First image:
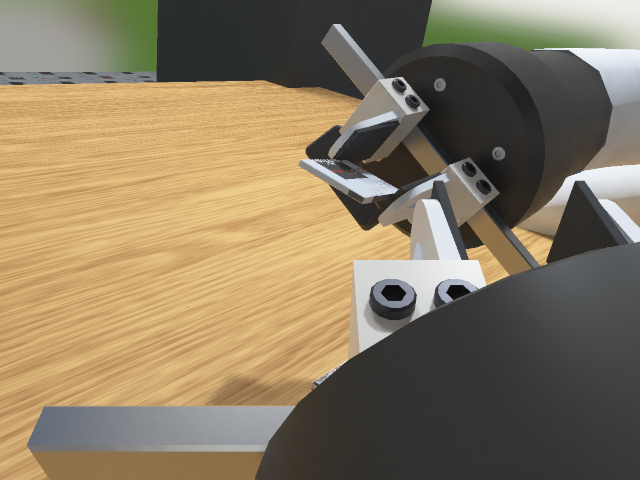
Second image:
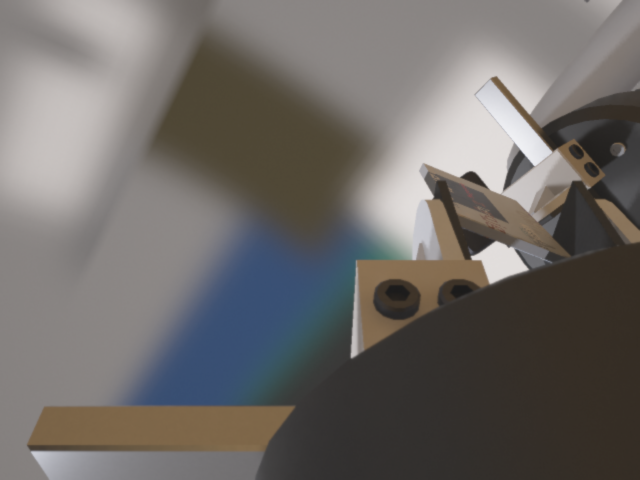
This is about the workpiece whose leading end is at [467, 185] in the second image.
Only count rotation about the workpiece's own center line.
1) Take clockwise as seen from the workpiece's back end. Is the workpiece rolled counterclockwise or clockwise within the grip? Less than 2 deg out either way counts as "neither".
Clockwise
